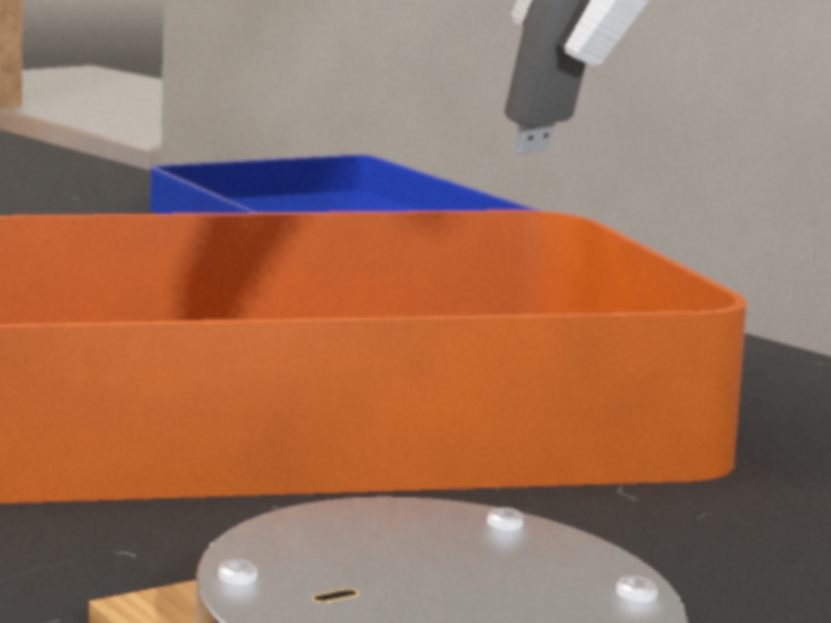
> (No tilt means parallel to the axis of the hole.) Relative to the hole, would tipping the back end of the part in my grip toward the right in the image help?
No
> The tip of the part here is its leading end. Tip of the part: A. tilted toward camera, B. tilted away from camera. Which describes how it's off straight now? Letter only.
B
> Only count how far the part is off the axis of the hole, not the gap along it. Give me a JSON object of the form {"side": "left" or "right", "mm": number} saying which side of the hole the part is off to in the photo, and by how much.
{"side": "right", "mm": 31}
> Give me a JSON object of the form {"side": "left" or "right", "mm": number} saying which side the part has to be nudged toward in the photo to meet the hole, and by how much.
{"side": "left", "mm": 31}
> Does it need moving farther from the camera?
No.
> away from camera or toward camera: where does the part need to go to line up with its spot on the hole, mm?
toward camera, 30 mm
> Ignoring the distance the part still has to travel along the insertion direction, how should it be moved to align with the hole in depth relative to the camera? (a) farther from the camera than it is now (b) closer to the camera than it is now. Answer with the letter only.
b
